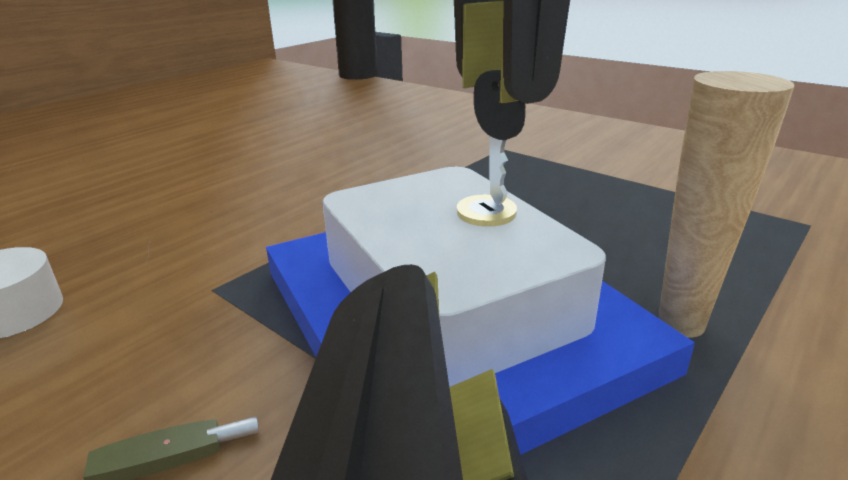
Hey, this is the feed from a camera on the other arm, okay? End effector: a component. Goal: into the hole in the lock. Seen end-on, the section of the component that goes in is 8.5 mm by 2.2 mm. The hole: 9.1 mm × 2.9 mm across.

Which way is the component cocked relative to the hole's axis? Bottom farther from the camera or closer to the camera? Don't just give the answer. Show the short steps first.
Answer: If it were straight, the component would be seen about 65° from end-on
It's seen about 63° from end-on
Its top leans 65 - 63 = 2° closer to the camera, so its bottom points farther from the camera
Answer: Farther
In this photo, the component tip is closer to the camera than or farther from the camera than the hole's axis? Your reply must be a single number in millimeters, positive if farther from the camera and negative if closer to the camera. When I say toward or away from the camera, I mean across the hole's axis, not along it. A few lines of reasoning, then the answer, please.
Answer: Bottom at (498, 203), hole at (486, 206)
Gap along the axis ≈ 0.2 mm
Pushed straight in, it lands at (498, 203)
Its miss has a component of 3.6 px farther from the camera
Scale that way ≈ 1.03 px/mm
Offset = 3.6 / 1.03 = 3.5 mm
Answer: +3.5
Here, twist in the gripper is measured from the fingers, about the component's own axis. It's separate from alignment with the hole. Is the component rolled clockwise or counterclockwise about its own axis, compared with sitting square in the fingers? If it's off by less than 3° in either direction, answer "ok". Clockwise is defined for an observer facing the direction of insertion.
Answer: Counterclockwise
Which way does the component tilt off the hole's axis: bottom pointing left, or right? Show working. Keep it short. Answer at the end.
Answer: Bottom at (498, 203)
50 mm back along its center line: (498, 83)
If it were straight, that would be at (504, 81)
The difference has a component of 6.5 px left
At about 2.7 px/mm, that's 6.5 / 2.7 = 2.4 mm
Its top leans asin(2.4 / 50) = 3° that way, so its bottom points right
Answer: Right
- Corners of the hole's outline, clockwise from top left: (477, 203), (483, 202), (495, 210), (490, 211)
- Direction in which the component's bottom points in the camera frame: [0.07, 0.86, 0.50]
